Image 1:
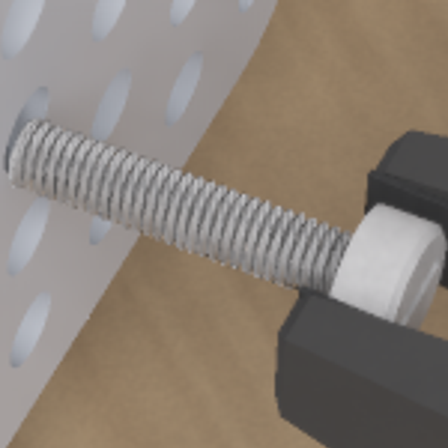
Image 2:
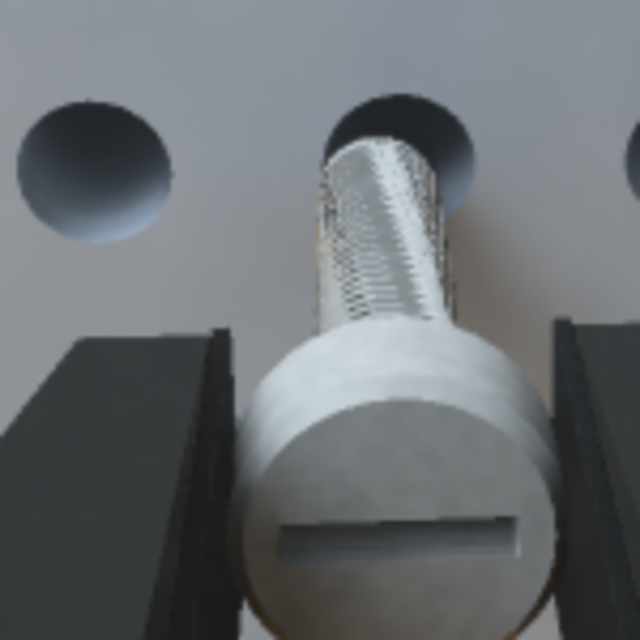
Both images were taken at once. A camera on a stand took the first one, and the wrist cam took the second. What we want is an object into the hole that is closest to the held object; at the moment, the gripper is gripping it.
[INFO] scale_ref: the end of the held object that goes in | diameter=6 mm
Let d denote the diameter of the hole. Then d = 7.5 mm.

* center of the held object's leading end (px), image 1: (24, 151)
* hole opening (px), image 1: (26, 130)
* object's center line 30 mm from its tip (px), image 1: (365, 277)
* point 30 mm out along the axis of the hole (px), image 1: (365, 277)
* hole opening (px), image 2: (399, 165)
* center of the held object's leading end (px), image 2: (377, 192)
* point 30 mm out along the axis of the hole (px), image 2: (419, 505)
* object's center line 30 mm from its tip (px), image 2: (396, 478)
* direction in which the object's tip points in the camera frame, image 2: [-0.06, -0.33, 0.94]
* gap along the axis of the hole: 0 mm
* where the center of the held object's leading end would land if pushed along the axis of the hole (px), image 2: (377, 189)
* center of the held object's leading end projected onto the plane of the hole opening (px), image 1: (20, 149)
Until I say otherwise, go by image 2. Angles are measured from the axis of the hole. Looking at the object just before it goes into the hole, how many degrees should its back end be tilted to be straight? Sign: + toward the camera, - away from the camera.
-4.9°
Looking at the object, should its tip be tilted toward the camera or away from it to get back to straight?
toward
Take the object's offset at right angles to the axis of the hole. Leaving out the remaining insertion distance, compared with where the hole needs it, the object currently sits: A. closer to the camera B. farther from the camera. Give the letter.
B
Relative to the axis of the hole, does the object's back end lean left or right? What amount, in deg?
right, 0.6°
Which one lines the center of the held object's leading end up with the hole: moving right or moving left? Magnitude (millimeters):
right, 1 mm
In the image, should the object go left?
No
